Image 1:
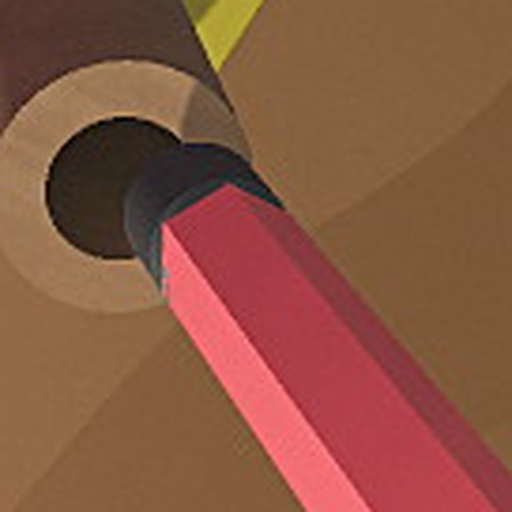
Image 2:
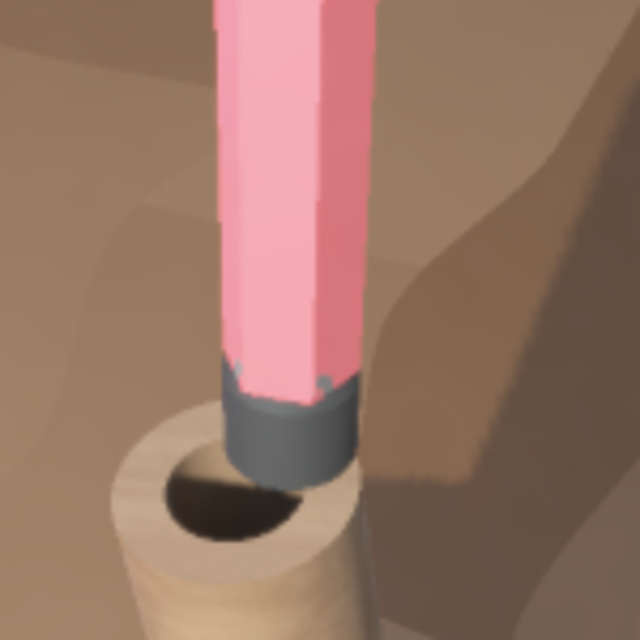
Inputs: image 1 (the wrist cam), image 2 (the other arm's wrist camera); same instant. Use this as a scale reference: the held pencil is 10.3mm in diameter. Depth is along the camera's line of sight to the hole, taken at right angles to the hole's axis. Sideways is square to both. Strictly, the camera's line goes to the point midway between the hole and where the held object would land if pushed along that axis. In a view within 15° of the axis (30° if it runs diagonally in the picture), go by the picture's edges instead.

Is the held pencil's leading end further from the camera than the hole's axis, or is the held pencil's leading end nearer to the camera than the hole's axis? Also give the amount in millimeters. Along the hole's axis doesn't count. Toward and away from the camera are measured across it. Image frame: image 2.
0.3 mm further
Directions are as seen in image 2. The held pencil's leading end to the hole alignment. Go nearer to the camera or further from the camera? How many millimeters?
0.3 mm nearer
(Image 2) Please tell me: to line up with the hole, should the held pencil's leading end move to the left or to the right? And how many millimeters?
4.7 mm left
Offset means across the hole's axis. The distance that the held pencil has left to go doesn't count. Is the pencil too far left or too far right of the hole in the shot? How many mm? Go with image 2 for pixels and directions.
Right, 4.7 mm
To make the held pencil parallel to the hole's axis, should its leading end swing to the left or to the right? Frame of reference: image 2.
right
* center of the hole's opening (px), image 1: (121, 189)
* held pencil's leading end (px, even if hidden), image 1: (189, 205)
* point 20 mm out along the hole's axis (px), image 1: (153, 293)
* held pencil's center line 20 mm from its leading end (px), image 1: (269, 311)
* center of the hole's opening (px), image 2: (235, 488)
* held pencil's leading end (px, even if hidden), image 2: (290, 452)
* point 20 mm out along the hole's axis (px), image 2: (194, 292)
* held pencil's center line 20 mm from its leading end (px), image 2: (292, 243)
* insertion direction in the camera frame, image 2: [0.08, 0.57, 0.82]
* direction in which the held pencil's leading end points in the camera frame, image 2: [-0.05, 0.60, 0.80]
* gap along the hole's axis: 2.4 mm
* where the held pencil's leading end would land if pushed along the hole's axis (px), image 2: (294, 474)
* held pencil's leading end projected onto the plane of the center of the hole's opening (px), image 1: (184, 193)
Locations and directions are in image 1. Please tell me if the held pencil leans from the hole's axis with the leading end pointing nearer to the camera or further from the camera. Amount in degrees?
3 deg nearer
